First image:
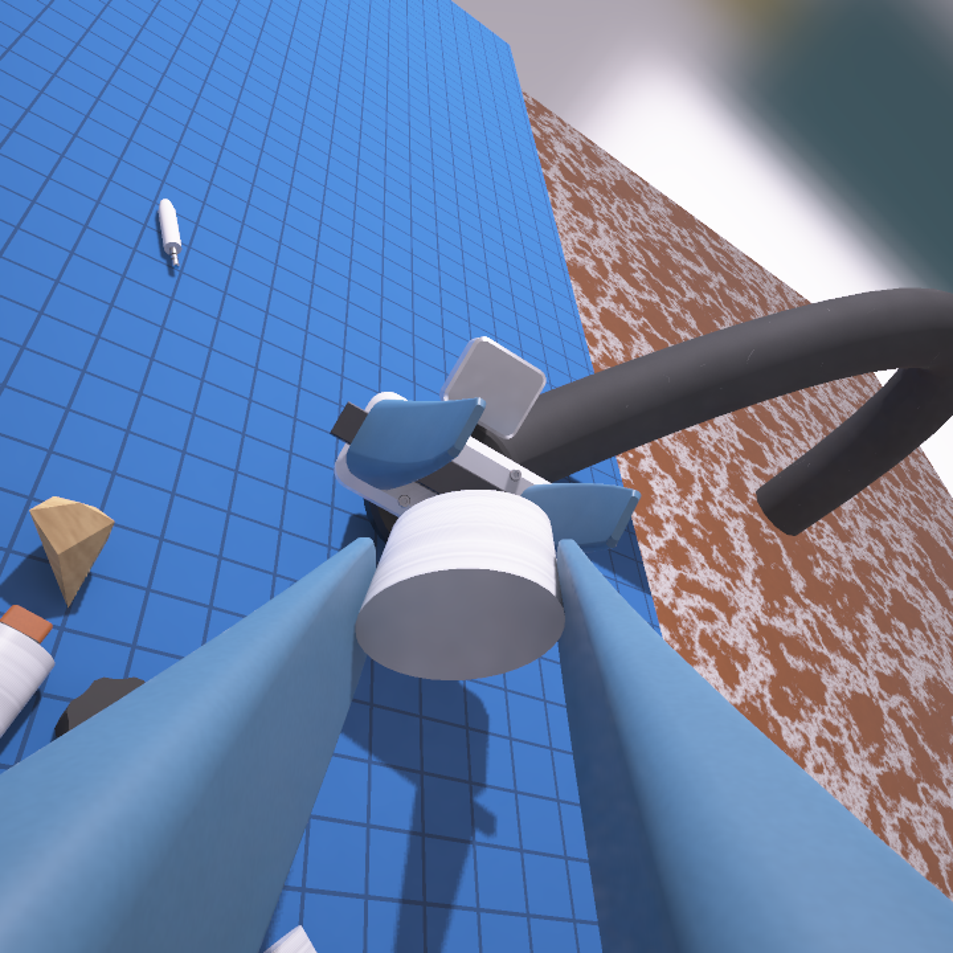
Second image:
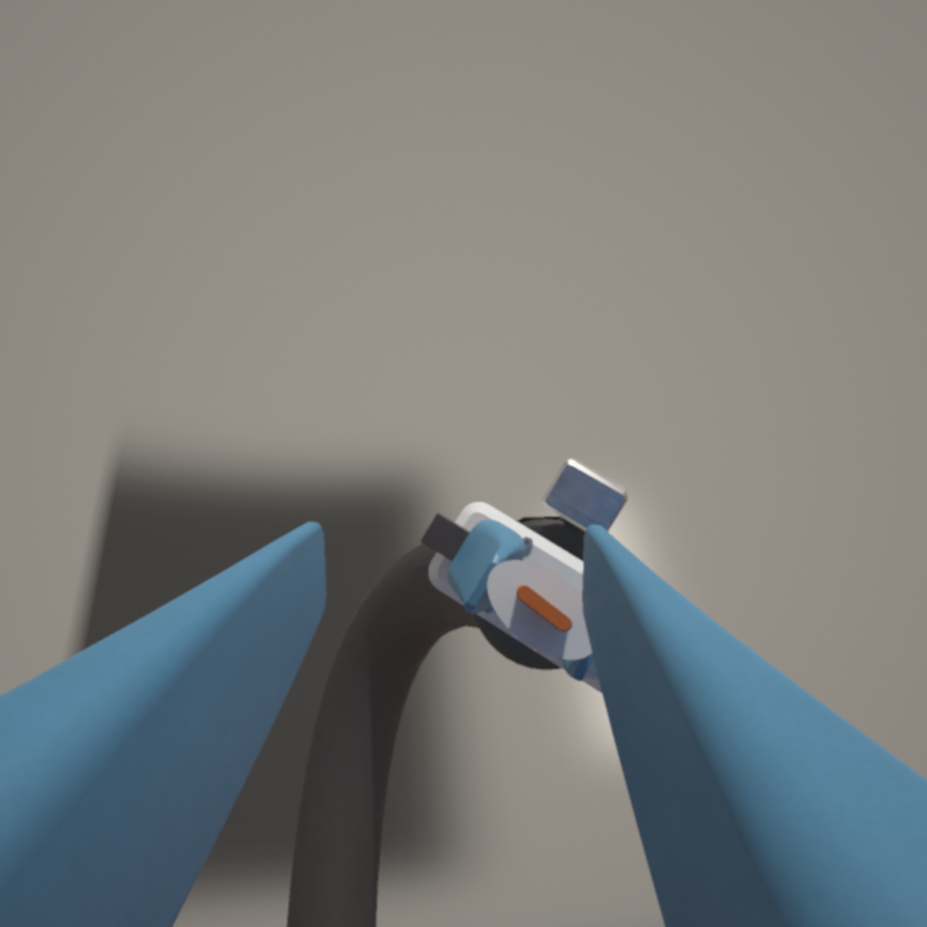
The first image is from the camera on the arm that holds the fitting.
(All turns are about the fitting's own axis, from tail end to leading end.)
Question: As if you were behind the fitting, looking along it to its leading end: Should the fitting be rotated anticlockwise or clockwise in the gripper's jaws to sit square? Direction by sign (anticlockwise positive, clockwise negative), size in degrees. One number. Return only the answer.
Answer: -5.8

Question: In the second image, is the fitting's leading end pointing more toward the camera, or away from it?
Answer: Toward

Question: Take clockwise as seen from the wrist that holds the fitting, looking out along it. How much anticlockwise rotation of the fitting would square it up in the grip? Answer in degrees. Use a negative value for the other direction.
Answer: -5.8

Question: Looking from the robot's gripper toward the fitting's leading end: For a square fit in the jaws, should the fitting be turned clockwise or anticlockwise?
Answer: Clockwise
